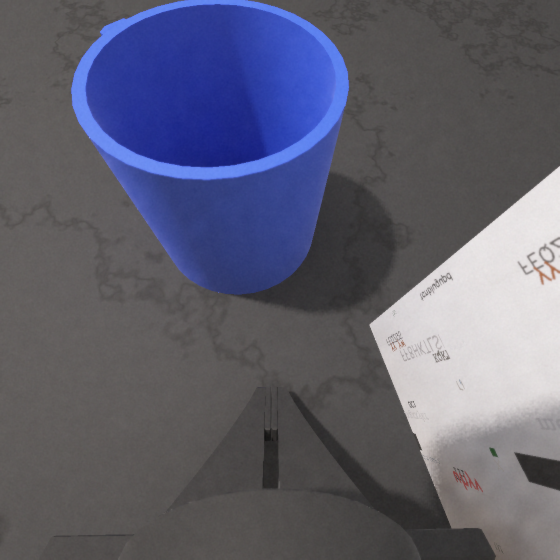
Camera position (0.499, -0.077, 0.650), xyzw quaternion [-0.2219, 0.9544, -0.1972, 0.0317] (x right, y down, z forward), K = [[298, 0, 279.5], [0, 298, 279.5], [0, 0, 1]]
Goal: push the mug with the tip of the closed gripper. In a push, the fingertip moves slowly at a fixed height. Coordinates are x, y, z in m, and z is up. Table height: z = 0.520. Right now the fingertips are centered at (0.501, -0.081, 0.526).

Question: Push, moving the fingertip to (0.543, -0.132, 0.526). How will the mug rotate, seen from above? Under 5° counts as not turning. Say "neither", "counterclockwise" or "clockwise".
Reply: neither

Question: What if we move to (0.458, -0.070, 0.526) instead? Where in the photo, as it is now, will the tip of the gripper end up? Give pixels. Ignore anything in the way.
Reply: (365, 481)
